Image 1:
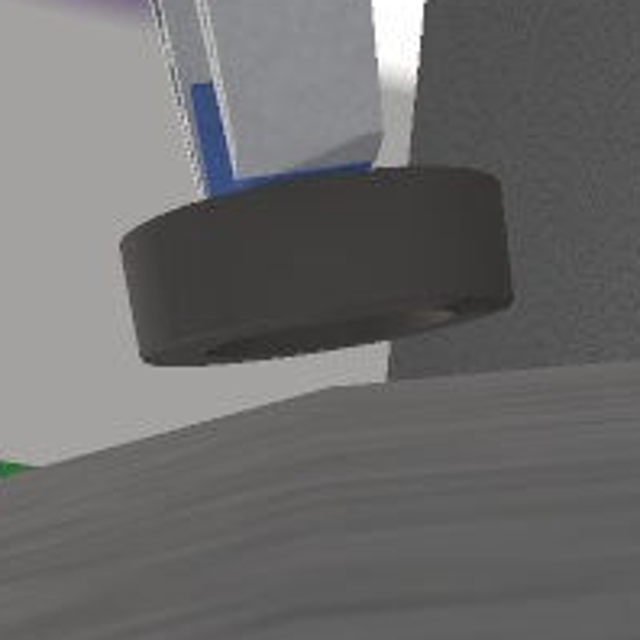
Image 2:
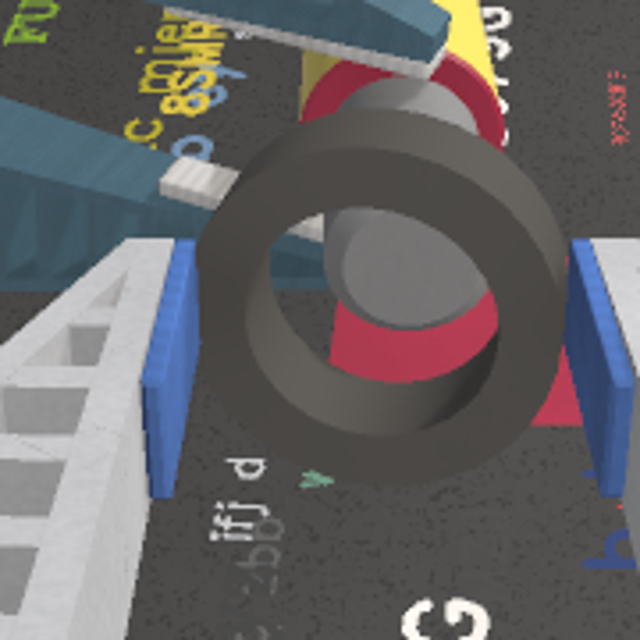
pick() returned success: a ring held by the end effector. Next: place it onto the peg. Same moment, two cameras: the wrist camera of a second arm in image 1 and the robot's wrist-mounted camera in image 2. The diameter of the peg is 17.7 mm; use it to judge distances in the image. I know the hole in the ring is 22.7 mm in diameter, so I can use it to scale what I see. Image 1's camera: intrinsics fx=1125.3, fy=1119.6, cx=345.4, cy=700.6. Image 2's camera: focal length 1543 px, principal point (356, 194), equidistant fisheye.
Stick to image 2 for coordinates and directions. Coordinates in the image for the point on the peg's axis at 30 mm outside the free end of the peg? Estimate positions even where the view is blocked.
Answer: (424, 452)
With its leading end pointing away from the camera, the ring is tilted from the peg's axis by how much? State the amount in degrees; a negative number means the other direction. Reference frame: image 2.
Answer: 5.2
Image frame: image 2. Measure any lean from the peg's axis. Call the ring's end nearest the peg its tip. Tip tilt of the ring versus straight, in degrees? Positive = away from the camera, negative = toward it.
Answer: +5.2°
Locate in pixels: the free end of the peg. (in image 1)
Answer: (381, 437)
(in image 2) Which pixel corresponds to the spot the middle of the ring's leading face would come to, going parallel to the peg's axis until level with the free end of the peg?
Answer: (385, 229)
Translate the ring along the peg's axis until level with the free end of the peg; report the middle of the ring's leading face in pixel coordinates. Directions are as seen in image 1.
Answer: (337, 434)
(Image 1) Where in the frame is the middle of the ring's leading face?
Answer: (327, 335)
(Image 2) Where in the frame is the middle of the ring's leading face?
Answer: (388, 277)
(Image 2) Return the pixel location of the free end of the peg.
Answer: (411, 268)
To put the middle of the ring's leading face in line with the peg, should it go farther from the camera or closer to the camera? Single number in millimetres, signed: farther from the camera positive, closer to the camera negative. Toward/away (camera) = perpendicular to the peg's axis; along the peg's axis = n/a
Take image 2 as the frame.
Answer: 4.6
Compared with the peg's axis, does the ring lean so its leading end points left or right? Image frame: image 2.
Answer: right
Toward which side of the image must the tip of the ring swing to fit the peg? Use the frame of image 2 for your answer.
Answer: Left
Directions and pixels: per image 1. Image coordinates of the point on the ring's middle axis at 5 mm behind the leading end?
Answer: (318, 277)
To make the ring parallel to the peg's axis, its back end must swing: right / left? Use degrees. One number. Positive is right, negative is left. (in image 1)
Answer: 3.0
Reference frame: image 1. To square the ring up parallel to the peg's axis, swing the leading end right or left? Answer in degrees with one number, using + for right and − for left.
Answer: -3.0
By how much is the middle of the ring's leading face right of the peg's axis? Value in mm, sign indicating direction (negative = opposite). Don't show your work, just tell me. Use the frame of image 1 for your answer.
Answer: -4.1
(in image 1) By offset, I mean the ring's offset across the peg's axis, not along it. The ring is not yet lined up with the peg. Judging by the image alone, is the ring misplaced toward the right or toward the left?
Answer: Toward the left
